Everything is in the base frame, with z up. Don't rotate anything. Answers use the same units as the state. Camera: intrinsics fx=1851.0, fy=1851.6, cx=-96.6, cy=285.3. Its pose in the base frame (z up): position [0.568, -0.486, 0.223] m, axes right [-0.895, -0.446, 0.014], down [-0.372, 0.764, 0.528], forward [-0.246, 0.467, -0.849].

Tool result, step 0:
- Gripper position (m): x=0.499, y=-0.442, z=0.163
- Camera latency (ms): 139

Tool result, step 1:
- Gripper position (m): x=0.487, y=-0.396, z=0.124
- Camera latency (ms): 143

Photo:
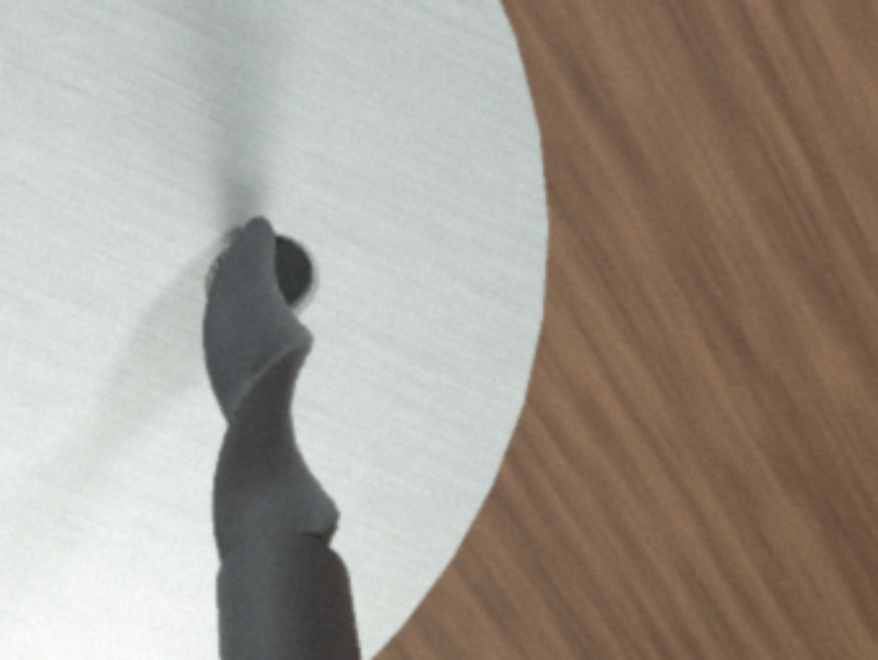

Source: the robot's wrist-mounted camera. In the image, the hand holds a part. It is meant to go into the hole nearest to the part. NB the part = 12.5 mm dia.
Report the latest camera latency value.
143 ms

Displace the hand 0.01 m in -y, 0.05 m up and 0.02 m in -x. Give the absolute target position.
x=0.467, y=-0.406, z=0.174
